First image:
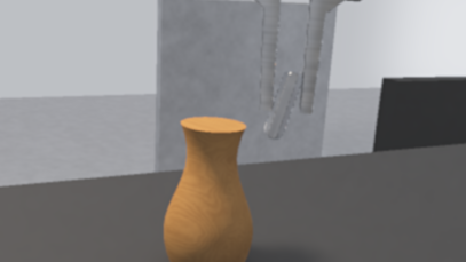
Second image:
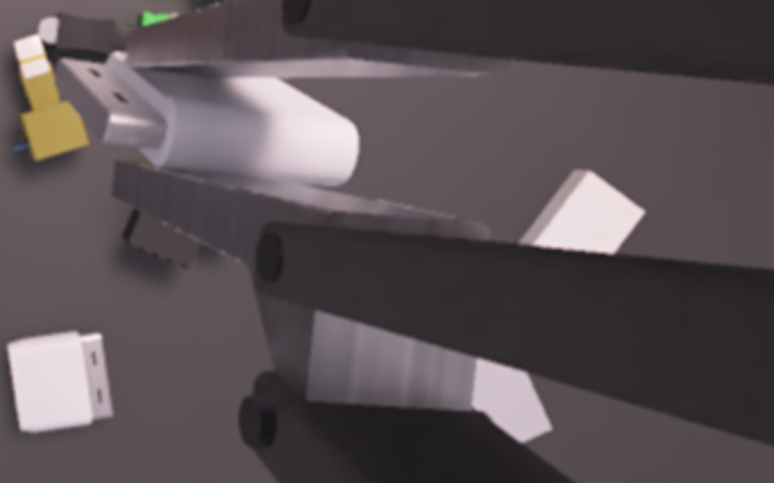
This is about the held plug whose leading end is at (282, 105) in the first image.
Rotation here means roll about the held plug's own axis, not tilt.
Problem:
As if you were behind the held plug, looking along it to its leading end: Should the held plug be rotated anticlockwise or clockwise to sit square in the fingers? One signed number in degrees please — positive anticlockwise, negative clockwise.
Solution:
-14.7
